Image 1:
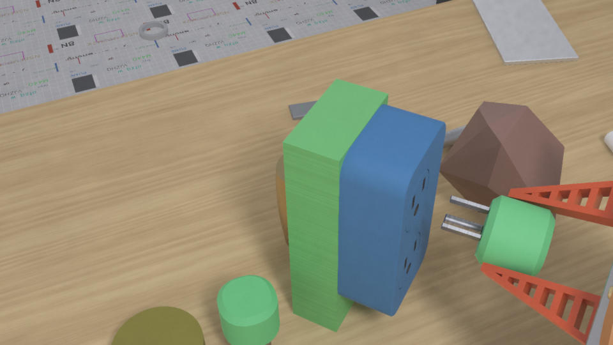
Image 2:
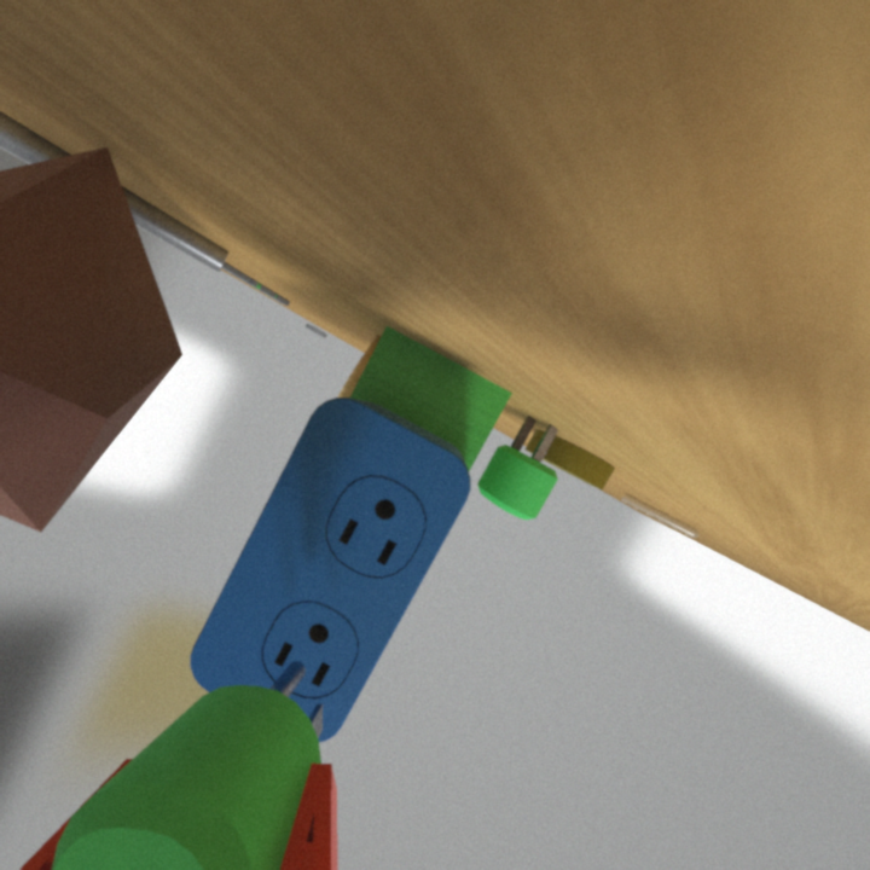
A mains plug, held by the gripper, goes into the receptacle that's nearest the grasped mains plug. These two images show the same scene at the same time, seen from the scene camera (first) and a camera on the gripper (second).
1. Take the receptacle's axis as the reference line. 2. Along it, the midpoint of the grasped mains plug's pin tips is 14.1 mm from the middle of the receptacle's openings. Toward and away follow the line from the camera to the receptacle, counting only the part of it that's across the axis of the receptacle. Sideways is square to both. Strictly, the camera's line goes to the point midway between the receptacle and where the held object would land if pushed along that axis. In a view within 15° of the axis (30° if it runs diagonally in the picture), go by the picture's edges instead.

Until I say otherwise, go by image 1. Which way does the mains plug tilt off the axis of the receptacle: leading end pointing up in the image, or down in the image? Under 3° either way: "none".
none
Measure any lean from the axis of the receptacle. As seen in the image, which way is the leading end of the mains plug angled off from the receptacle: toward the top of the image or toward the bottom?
bottom
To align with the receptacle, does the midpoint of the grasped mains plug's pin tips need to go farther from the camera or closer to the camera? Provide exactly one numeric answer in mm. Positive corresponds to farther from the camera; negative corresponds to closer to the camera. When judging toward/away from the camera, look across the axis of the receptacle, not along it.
2.0
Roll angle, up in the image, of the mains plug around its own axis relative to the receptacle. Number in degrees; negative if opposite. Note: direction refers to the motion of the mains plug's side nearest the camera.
-29
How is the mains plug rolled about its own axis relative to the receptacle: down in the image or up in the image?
down
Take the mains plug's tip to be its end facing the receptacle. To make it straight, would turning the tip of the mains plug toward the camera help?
No
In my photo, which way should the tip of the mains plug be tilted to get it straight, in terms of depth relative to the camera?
Away from the camera
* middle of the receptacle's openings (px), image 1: (417, 200)
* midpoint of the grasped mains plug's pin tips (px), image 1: (445, 215)
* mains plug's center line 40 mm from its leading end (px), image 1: (536, 244)
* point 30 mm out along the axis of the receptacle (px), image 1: (482, 223)
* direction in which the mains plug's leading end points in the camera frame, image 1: [-0.93, -0.30, 0.23]
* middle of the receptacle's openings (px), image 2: (309, 650)
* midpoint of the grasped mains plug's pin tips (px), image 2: (297, 693)
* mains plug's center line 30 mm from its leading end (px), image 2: (209, 815)
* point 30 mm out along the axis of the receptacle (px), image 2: (252, 747)
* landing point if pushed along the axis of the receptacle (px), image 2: (317, 654)
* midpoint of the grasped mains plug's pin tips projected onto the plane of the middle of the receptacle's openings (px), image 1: (415, 204)
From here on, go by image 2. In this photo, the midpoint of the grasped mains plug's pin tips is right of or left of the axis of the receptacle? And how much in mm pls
right, 2.8 mm
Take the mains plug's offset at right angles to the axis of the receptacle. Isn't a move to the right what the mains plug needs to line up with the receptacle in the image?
No
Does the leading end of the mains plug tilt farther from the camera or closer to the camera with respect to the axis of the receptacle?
farther
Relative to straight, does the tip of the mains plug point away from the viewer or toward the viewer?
away
